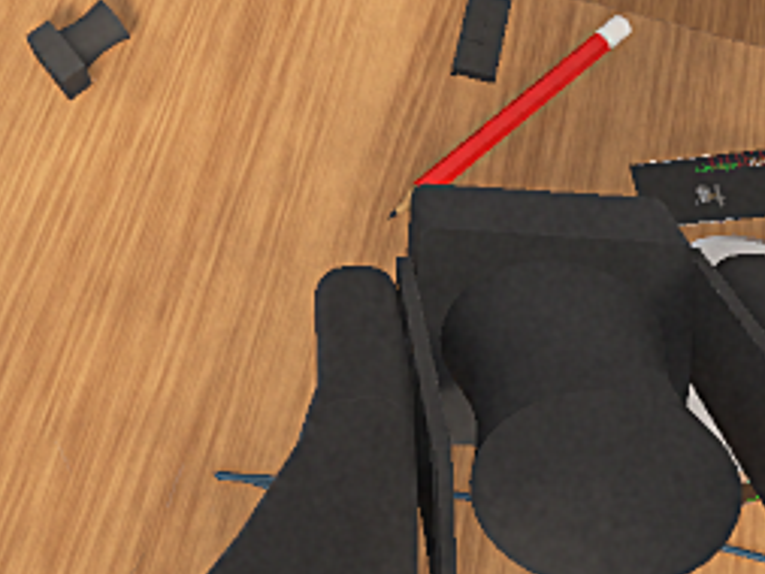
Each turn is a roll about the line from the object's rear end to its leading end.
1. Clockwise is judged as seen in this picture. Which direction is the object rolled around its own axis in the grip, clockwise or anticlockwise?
clockwise
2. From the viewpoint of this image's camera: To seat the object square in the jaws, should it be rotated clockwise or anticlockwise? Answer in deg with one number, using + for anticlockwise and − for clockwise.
5
